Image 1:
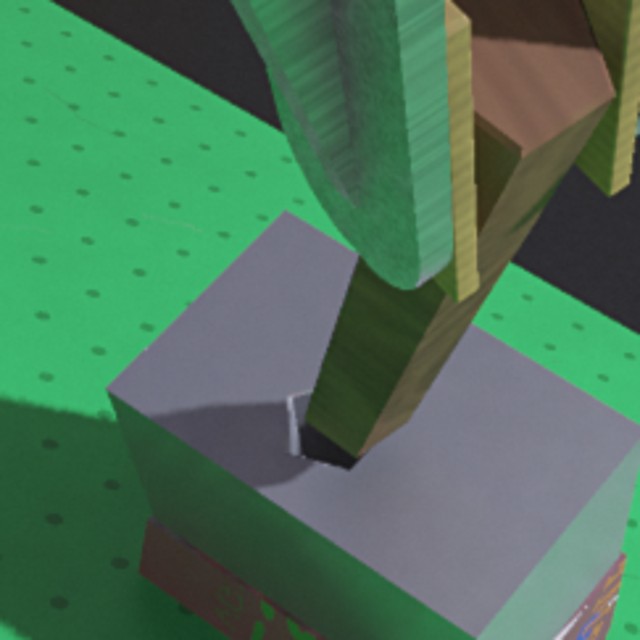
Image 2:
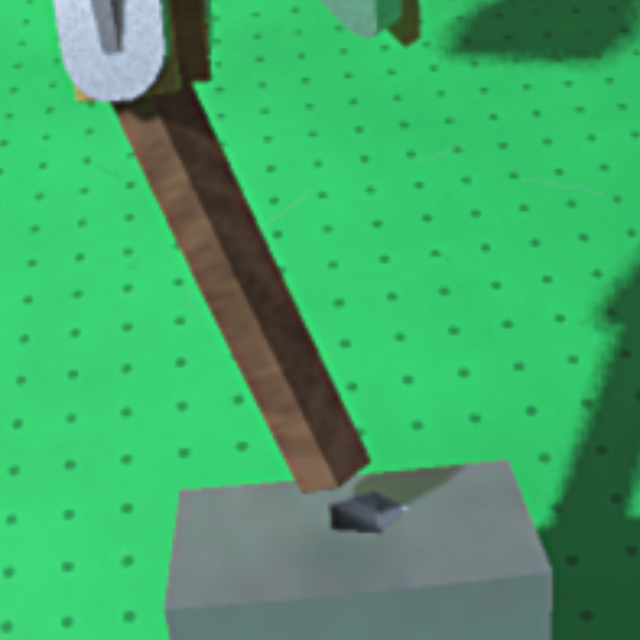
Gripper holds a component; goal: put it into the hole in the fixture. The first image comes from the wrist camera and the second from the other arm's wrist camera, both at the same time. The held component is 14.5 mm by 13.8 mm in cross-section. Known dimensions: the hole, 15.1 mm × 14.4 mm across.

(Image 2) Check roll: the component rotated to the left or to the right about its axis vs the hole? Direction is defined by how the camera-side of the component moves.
left
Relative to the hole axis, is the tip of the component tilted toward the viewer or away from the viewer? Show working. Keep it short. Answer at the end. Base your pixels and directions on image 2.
If it were straight, the component would be seen about 61° from end-on
It's seen about 70° from end-on
Its tail end leans 70 - 61 = 9° away from the viewer, so its tip points toward the viewer
Answer: toward
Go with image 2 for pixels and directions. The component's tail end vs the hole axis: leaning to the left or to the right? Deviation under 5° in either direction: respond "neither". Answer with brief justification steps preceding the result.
Tip at (336, 474)
50 mm back along its center line: (219, 234)
If it were straight, that would be at (314, 218)
The difference has a component of 98.4 px to the left
At about 5.73 px/mm, that's 98.4 / 5.73 = 17.2 mm
Its tail end leans asin(17.2 / 50) = 20° that way, so its tip points to the right
Answer: left
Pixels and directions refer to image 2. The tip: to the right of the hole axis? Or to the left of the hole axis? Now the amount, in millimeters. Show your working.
Tip at (336, 474), hole at (364, 512)
Gap along the axis ≈ 9.0 mm
Pushed straight in, it lands at (340, 515)
Its miss has a component of 24.3 px to the left
Scale that way ≈ 5.23 px/mm
Offset = 24.3 / 5.23 = 4.6 mm
Answer: 4.6 mm left
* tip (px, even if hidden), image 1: (355, 404)
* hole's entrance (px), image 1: (334, 424)
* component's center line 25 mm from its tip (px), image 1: (380, 351)
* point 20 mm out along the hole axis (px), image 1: (322, 339)
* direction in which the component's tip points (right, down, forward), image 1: [-0.18, 0.09, 0.98]
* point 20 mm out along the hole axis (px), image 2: (357, 420)
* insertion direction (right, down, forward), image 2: [0.05, 0.93, 0.37]
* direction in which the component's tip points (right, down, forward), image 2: [0.40, 0.88, 0.23]
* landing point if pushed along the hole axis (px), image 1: (359, 440)
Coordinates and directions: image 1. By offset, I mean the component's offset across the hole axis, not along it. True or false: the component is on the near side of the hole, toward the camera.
True
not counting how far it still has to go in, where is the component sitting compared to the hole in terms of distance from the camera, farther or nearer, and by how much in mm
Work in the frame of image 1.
nearer, 3.3 mm
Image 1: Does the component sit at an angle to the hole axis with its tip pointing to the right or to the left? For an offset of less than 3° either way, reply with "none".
left
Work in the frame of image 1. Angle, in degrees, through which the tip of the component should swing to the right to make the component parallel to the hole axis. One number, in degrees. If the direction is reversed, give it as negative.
8
